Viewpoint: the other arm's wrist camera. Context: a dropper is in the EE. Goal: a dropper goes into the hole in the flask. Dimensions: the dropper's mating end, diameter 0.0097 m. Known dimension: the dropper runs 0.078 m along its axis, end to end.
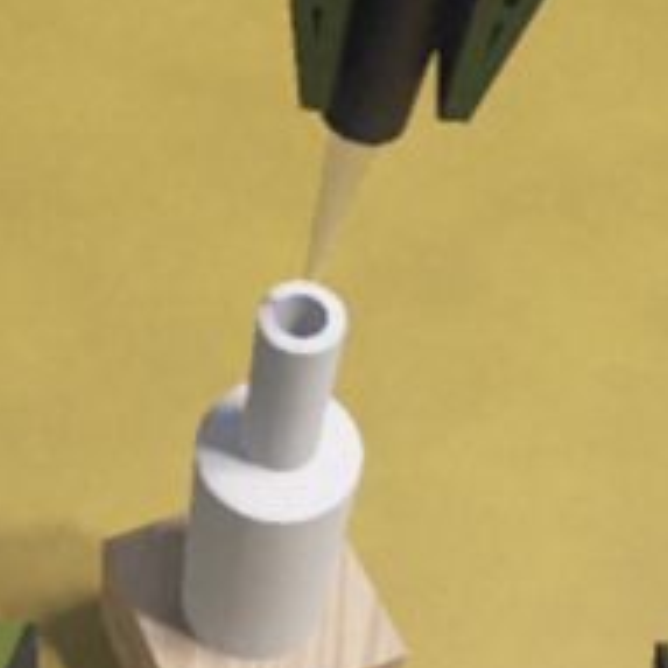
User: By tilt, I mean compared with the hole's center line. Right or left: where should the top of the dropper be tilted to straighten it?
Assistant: left

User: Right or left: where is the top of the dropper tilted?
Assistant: right

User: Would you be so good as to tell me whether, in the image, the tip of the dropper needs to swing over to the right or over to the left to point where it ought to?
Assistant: It needs to swing 5° over to the right.
